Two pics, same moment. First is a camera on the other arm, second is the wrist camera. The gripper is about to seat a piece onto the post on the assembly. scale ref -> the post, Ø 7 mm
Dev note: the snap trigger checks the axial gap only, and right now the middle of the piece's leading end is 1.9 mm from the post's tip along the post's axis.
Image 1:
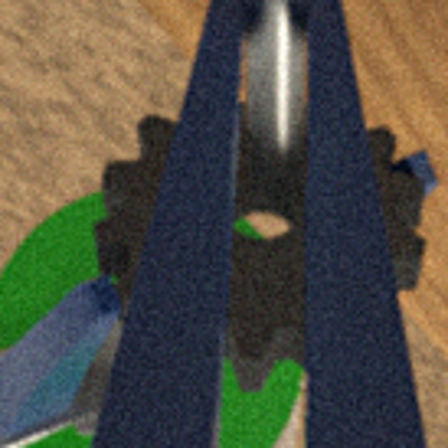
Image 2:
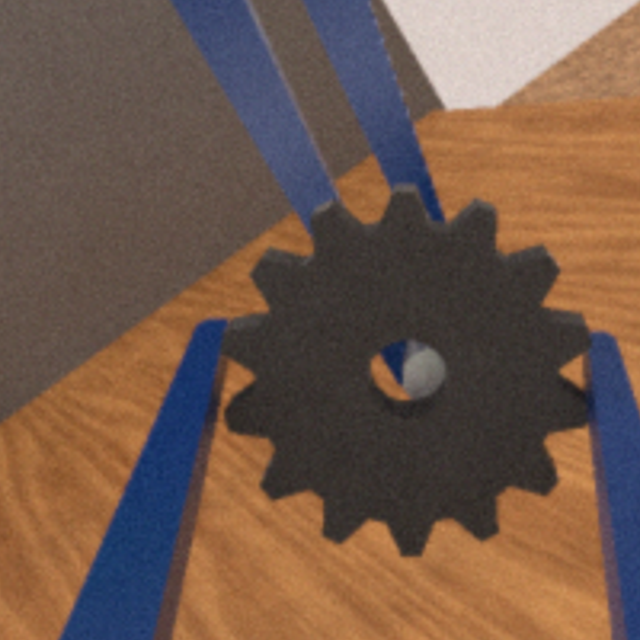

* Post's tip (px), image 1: (275, 178)
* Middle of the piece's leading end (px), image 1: (261, 207)
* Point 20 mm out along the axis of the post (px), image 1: (274, 271)
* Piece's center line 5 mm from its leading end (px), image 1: (261, 230)
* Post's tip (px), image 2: (432, 378)
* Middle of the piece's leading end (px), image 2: (408, 363)
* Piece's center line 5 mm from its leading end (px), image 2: (408, 374)
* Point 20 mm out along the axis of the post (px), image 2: (431, 415)
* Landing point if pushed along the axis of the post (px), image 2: (409, 360)
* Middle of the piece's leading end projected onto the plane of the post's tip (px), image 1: (261, 198)
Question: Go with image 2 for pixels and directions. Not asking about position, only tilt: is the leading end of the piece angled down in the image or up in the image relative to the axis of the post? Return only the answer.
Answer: Up
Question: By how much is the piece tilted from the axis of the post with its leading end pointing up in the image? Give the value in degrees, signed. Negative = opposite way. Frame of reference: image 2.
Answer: 3
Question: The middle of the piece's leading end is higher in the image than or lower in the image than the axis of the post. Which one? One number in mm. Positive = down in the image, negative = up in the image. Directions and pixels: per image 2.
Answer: -2.1
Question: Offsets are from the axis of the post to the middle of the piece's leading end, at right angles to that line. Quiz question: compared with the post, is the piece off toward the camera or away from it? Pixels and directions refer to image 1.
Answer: Toward it
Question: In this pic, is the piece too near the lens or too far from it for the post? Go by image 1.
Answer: Too near
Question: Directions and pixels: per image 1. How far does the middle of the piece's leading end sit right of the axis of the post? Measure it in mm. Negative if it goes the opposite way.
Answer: -1.6
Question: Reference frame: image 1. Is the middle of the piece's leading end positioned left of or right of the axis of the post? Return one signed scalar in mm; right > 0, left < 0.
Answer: -1.6
